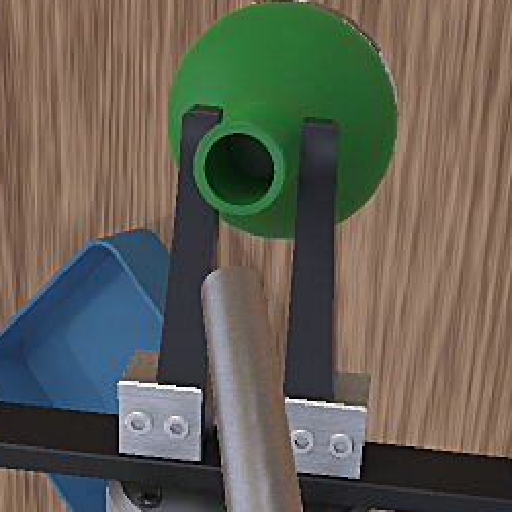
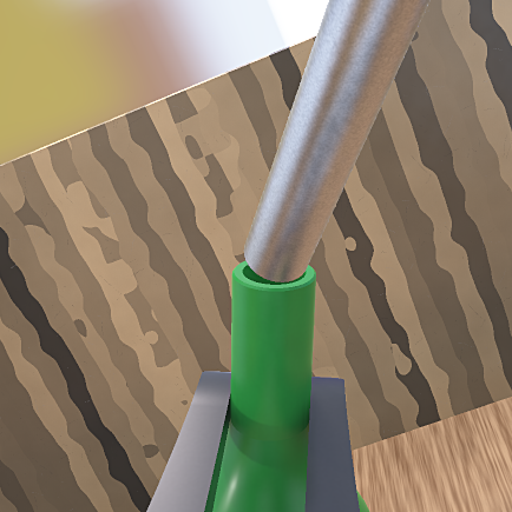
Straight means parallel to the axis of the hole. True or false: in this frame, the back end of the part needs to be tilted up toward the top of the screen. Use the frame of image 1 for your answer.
True
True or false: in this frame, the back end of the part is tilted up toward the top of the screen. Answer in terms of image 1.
False
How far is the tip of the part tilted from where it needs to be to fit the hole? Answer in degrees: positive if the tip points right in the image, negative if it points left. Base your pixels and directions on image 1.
-12°
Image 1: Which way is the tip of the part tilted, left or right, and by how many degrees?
Left, 12 degrees
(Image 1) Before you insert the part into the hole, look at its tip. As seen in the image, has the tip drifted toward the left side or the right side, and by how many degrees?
The left side, 12 degrees
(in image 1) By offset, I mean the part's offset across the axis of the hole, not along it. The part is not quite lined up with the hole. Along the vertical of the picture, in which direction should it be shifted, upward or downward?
Upward
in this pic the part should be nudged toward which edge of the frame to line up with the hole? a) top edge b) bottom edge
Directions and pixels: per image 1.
a
